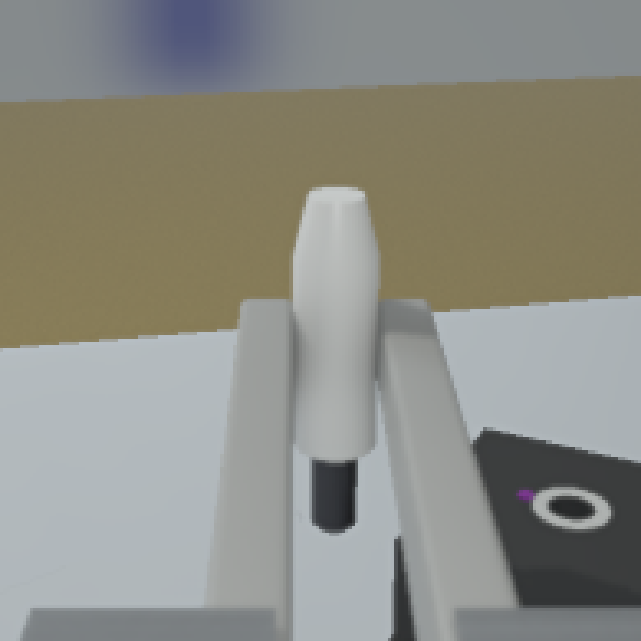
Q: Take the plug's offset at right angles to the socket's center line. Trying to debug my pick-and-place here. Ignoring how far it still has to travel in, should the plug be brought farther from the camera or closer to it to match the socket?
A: Farther
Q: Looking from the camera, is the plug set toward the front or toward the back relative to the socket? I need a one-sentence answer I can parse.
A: It is set toward the front.
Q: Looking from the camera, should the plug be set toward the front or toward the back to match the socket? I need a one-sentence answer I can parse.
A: It should be set toward the back.
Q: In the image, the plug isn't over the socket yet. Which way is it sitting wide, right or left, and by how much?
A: Left, 28.6 mm
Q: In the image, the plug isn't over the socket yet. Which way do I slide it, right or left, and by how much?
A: Right, 28.6 mm
